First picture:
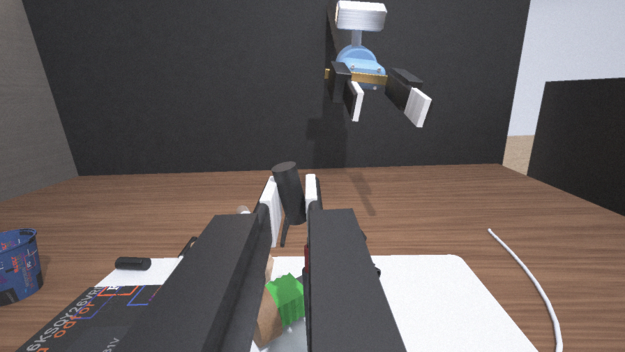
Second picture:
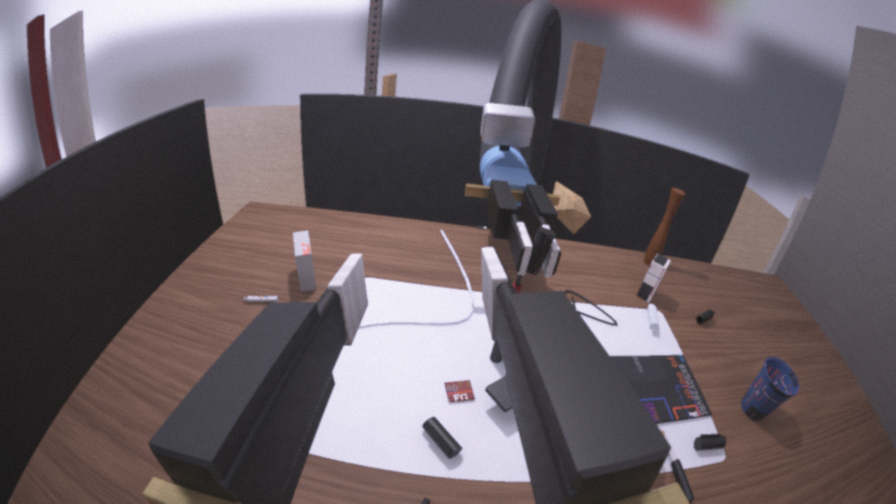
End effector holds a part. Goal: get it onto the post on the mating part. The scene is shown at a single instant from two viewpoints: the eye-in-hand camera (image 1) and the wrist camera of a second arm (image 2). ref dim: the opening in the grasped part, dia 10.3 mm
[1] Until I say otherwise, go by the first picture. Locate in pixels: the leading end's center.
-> [298, 218]
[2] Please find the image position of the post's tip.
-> [309, 230]
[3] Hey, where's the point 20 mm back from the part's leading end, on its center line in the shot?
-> [290, 190]
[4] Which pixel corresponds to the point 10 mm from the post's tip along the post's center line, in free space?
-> [308, 215]
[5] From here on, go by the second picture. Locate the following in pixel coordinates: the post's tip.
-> [520, 274]
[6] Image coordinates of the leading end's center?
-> [530, 270]
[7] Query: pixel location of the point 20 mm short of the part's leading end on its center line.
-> [540, 248]
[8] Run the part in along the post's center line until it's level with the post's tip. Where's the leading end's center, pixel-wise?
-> [528, 277]
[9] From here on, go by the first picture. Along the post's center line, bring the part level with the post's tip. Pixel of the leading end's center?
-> [299, 228]
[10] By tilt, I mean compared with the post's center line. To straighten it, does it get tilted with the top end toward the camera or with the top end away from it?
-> Top away
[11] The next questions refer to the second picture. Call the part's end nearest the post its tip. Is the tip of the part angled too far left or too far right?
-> Too far left
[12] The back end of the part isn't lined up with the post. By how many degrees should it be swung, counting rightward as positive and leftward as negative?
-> -7°
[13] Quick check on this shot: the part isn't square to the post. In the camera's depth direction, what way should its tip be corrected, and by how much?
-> Away from the camera, 9°
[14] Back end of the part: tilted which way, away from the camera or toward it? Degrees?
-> Away from the camera, 9°
